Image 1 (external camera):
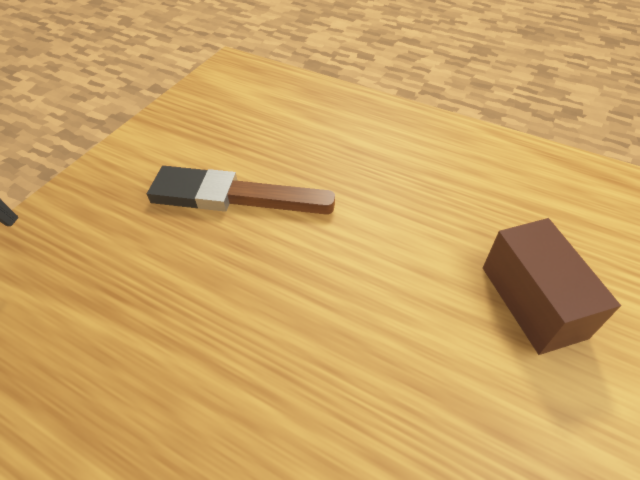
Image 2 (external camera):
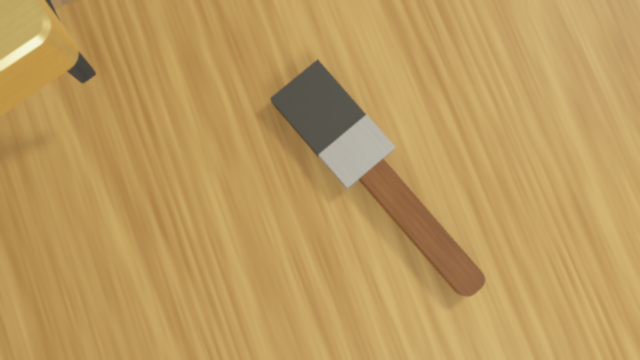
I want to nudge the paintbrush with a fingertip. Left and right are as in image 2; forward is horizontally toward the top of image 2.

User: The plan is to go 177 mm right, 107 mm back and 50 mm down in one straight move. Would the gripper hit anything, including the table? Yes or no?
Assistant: Yes
